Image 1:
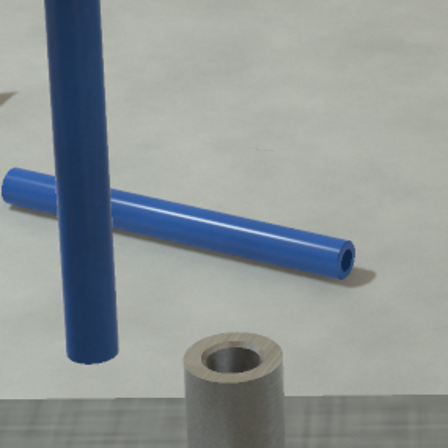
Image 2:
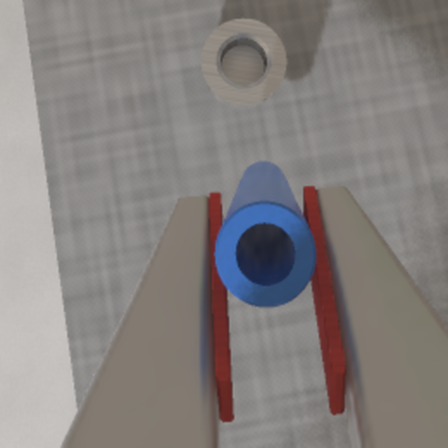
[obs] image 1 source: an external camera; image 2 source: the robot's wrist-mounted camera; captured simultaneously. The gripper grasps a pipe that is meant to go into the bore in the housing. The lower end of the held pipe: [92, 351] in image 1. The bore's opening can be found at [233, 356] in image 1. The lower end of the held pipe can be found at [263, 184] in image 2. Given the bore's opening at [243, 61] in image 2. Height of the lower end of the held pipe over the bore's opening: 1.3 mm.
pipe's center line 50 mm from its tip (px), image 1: [82, 175]
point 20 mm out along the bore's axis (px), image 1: [230, 289]
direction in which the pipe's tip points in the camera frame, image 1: [-0.02, 0.94, 0.35]
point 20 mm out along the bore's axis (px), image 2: [244, 55]
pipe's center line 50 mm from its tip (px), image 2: [263, 199]
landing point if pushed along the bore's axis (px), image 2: [263, 184]
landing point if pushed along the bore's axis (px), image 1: [93, 356]

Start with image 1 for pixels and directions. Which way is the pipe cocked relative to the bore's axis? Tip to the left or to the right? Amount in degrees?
0°

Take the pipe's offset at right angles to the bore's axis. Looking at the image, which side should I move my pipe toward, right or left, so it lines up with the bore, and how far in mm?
Right, 35.9 mm

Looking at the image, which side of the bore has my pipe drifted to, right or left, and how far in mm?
Left, 35.9 mm

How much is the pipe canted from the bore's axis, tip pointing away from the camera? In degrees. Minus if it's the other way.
-2

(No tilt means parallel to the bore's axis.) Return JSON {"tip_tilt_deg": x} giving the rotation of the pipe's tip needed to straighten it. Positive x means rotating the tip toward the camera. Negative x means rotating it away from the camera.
{"tip_tilt_deg": -2}

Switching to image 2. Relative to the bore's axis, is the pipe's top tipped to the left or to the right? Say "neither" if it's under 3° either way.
neither

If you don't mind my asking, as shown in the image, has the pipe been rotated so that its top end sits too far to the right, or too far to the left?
Its top end sits 2° too far to the left.
